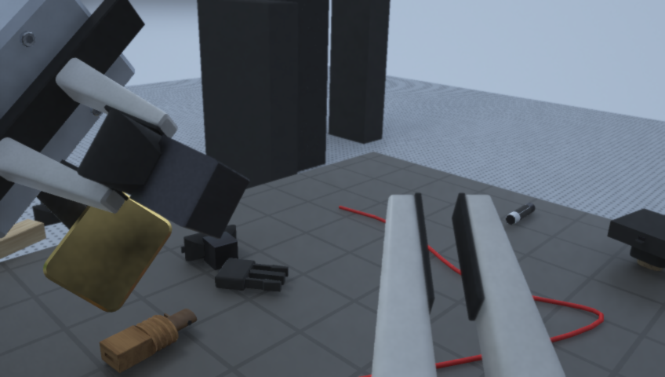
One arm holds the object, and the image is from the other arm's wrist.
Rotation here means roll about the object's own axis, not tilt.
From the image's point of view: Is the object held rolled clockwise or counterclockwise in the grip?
Counterclockwise

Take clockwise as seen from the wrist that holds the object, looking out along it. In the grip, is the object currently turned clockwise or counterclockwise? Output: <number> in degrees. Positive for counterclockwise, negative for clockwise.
-14
